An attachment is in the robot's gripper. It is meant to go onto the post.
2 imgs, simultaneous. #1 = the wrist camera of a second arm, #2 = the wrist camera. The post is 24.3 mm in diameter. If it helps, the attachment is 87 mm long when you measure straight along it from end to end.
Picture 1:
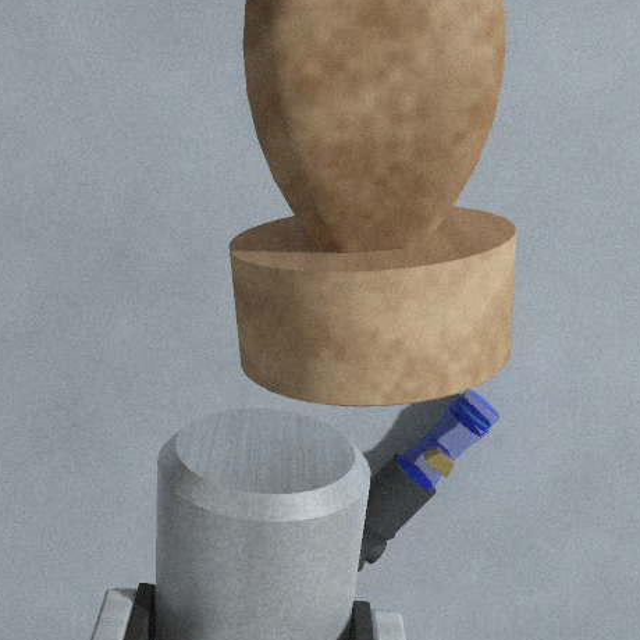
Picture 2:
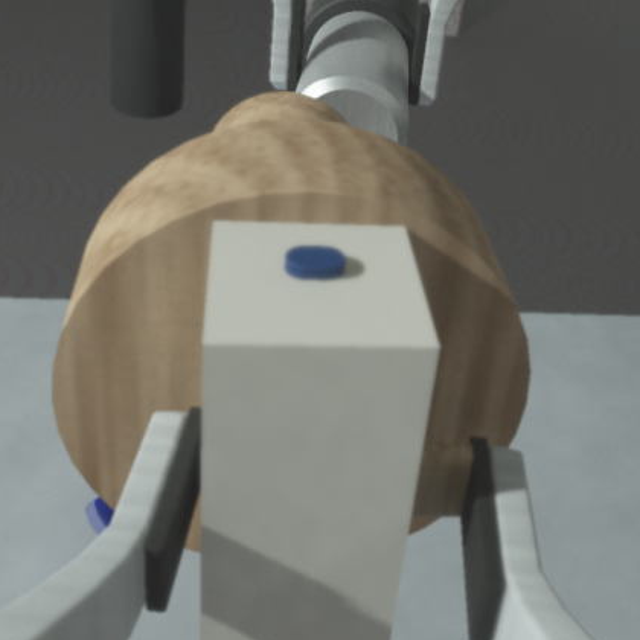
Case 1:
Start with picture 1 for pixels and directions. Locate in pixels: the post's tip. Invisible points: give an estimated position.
[265, 446]
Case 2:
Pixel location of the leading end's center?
[372, 352]
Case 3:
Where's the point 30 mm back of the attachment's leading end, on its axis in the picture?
[362, 53]
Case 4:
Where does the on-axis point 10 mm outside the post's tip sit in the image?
[271, 365]
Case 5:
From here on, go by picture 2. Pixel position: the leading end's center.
[283, 163]
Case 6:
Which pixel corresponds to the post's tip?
[345, 138]
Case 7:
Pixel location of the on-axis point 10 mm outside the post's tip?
[342, 159]
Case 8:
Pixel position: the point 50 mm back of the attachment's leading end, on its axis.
[292, 324]
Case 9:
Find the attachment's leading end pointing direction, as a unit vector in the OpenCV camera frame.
[-0.09, -0.49, 0.87]
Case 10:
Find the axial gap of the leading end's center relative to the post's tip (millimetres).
11.9 mm
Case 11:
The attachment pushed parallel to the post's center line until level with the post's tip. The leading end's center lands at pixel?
[290, 138]
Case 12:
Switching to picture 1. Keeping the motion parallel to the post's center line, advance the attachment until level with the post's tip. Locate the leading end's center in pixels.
[359, 448]
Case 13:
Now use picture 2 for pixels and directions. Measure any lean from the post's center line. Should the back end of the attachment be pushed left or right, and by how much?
Left, 9°
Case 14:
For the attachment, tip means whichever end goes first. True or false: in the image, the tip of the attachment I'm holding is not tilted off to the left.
False
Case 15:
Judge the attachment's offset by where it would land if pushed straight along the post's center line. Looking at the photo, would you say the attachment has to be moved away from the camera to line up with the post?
No
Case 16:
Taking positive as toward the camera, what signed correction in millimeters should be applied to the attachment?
+2.7 mm
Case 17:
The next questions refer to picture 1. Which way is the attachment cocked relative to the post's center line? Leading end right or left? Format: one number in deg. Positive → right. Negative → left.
+9
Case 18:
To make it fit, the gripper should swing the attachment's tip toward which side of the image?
Left
